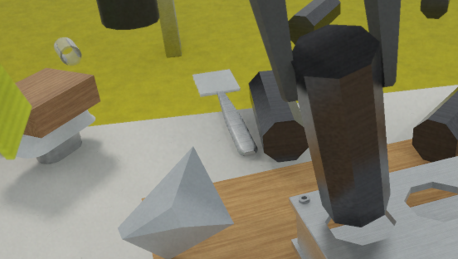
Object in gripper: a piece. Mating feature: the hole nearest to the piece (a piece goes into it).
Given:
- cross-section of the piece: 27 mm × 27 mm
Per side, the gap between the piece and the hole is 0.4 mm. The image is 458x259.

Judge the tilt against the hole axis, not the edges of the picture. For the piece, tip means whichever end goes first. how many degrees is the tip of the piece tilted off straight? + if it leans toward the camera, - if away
-16°
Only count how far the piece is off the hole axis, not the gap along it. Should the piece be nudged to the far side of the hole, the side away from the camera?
No
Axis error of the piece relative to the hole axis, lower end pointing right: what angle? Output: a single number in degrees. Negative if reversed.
+6
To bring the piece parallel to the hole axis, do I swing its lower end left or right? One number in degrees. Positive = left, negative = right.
+6
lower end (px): [356, 199]
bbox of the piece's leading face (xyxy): [323, 174, 389, 226]
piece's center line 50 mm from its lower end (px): [343, 112]
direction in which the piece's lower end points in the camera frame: [0.16, 0.65, 0.74]
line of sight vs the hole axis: 52°
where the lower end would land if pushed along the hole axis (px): [355, 214]
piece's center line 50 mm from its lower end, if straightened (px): [359, 90]
